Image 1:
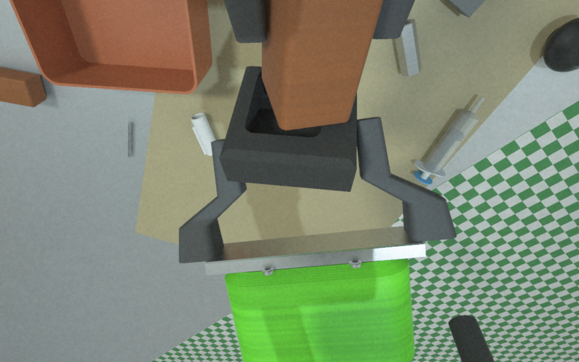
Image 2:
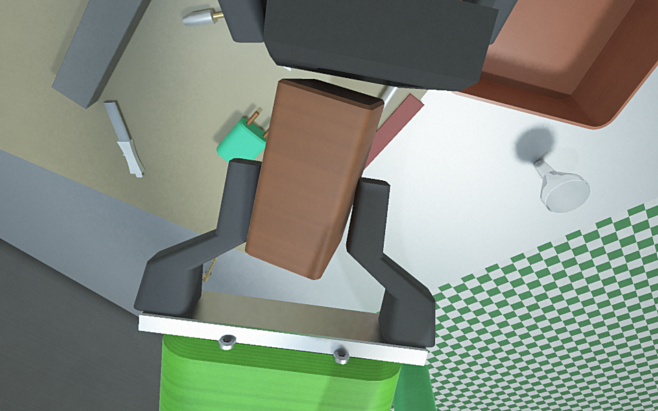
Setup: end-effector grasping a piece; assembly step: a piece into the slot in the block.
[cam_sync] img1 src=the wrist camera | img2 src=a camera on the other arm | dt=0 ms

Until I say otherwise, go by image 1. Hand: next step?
Swing the piece's rear end 5 degrees left and 5 degrees to the near side, pivoting on its tip. Roll it 22 degrees clockwise, as seen from its rear end. Move the piece 6 mm left and 3 mm to the far side. Then slide it straight in.

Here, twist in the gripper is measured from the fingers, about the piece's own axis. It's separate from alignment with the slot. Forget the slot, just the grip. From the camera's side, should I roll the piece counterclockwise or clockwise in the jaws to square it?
clockwise

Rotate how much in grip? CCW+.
-15°

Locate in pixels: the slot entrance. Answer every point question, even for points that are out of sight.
[287, 100]

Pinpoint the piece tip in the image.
[303, 98]

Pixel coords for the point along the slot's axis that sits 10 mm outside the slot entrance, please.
[286, 78]

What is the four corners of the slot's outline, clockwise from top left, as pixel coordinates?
[259, 69], [325, 73], [320, 138], [243, 132]

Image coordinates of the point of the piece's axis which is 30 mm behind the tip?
[314, 6]

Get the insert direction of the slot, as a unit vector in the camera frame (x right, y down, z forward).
[0.02, 0.54, 0.84]

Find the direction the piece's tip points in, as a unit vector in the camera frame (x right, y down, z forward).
[-0.07, 0.61, 0.79]

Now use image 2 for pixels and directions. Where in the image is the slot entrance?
[360, 78]

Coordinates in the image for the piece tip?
[338, 90]

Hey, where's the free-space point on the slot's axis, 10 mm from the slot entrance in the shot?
[353, 116]

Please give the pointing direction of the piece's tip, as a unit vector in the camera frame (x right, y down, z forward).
[0.26, -0.89, -0.38]

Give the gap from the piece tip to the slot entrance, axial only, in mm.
4 mm

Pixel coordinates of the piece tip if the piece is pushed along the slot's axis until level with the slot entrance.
[341, 74]

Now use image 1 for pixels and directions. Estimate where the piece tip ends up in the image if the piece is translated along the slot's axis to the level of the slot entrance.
[302, 107]

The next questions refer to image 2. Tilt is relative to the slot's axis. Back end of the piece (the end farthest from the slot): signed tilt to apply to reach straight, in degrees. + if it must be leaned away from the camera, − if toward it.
-5°

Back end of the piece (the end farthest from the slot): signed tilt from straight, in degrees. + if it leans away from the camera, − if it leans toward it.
5°
